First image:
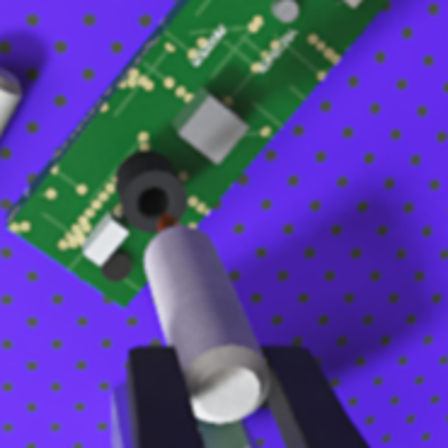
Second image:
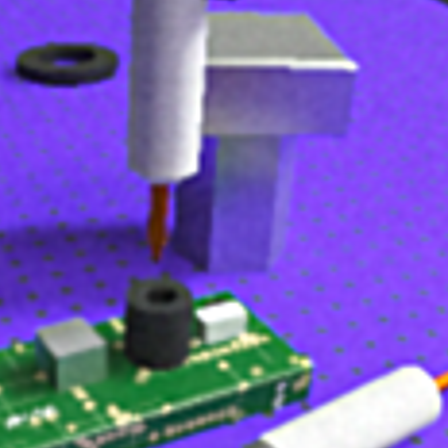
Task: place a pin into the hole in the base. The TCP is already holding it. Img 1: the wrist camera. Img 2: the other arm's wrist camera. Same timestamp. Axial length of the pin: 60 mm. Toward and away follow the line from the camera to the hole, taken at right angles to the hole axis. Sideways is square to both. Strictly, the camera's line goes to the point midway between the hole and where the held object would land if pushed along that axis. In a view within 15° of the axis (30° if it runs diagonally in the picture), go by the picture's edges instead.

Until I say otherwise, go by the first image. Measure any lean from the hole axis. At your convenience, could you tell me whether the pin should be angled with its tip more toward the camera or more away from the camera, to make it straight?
Away
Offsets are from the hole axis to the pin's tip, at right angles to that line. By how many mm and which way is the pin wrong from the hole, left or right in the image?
0.8 mm right
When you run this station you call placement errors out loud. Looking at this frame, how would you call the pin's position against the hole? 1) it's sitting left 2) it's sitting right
2
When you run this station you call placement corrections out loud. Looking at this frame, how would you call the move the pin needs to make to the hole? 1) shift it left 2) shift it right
1
